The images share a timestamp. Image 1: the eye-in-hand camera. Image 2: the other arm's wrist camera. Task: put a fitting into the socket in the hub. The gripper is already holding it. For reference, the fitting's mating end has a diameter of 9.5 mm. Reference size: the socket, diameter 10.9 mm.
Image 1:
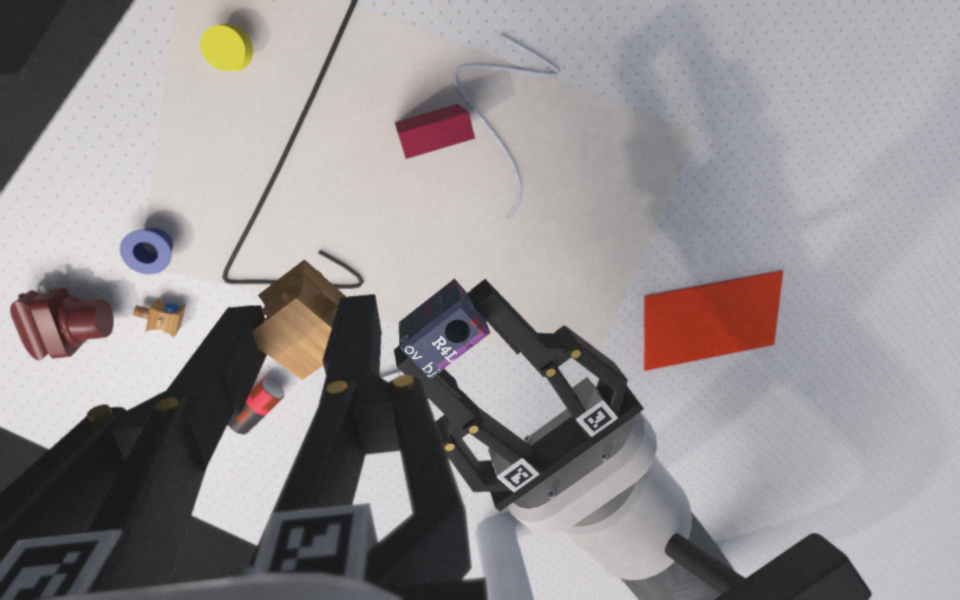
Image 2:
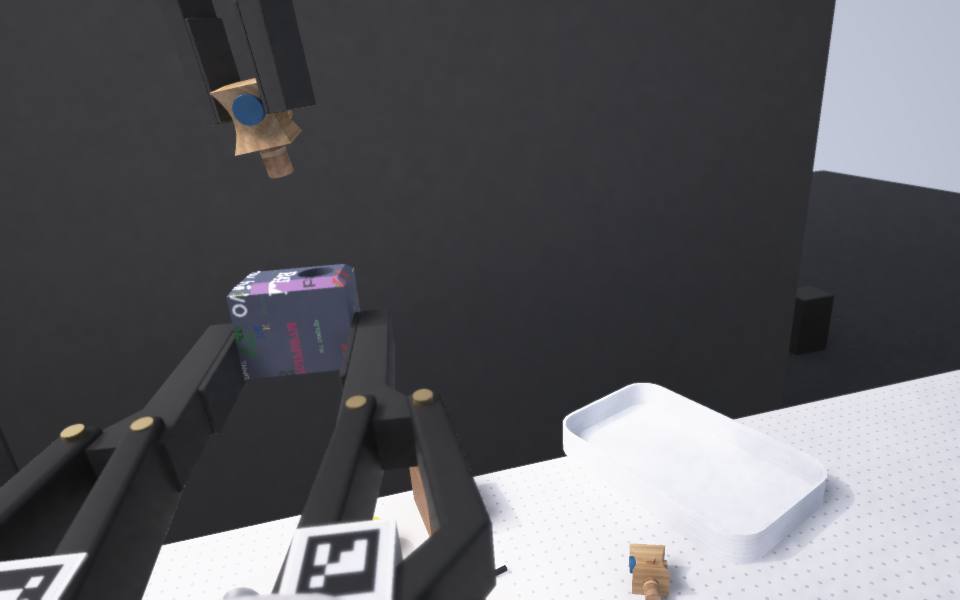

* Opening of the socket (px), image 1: (457, 331)
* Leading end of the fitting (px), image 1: (310, 279)
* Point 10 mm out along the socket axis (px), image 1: (460, 341)
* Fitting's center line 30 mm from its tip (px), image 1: (300, 332)
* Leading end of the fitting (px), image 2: (281, 174)
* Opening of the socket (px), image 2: (316, 272)
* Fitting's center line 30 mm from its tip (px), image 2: (252, 94)
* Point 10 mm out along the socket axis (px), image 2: (310, 240)
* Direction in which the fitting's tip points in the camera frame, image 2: [0.19, 0.86, 0.48]
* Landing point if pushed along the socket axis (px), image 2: (293, 237)
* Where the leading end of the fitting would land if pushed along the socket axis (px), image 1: (318, 257)
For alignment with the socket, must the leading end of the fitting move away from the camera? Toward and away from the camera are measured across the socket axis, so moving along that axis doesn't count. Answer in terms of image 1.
Yes
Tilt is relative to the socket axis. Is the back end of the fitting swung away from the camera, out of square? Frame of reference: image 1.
Yes
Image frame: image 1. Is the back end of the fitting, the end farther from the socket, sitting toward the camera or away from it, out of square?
Away from it
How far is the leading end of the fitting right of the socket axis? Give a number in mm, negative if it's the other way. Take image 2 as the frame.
-5
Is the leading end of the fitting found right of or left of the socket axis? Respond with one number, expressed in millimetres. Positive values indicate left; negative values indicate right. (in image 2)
5
